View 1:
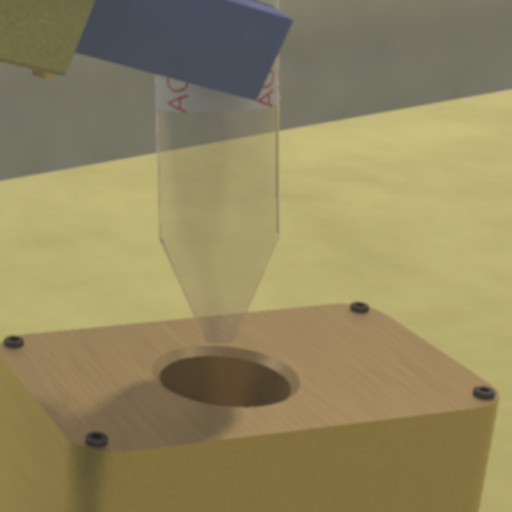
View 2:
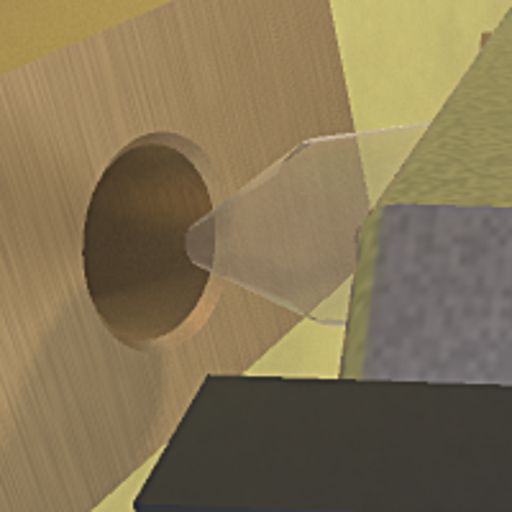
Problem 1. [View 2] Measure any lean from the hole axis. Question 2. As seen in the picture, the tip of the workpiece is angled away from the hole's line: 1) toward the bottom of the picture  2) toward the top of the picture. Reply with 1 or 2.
1
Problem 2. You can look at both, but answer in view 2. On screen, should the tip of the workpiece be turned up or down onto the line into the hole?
up
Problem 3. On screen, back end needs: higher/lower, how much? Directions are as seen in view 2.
Lower, 7.0°
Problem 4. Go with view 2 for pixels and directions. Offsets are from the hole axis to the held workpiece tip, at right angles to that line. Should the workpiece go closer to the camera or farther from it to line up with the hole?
Farther
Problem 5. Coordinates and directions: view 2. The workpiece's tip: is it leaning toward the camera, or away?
away
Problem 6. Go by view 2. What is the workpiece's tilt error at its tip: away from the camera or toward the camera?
The tip is off by 6.0° away from the camera.
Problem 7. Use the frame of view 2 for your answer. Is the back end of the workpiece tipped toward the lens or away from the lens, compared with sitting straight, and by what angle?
Toward the lens, 6.0°
